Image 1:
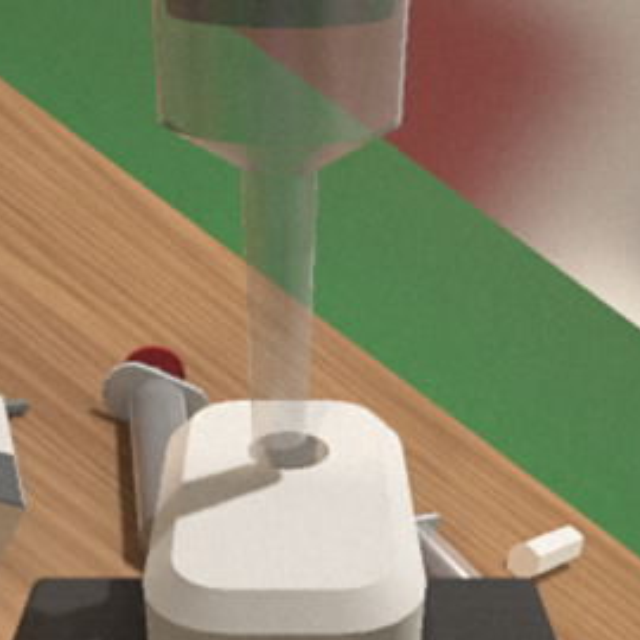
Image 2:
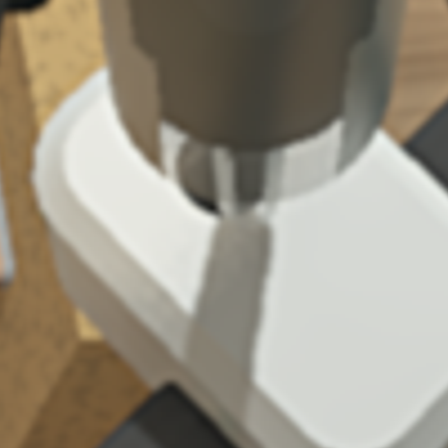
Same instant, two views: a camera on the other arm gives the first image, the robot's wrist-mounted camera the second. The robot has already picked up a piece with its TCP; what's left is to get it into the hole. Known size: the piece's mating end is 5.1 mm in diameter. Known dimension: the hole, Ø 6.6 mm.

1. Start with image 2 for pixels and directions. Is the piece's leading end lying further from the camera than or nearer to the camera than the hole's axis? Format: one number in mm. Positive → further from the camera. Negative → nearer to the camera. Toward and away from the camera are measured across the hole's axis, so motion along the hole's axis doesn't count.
-2.7
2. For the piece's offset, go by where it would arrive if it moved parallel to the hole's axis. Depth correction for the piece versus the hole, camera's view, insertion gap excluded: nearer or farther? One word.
farther
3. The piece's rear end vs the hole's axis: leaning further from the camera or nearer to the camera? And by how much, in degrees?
further, 1 degree
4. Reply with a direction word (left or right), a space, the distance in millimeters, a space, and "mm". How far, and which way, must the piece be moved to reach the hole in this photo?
left 1.6 mm
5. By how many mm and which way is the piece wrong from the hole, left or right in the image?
1.6 mm right
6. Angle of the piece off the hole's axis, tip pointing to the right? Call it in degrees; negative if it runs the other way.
0
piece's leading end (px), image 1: (278, 437)
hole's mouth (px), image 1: (288, 450)
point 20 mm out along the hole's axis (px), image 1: (289, 192)
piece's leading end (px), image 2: (249, 195)
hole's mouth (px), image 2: (225, 167)
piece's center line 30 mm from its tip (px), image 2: (252, 13)
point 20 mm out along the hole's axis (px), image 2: (224, 58)
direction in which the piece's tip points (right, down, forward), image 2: [-0.03, 0.52, 0.85]
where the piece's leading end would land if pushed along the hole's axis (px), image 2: (249, 207)
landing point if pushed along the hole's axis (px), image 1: (278, 468)
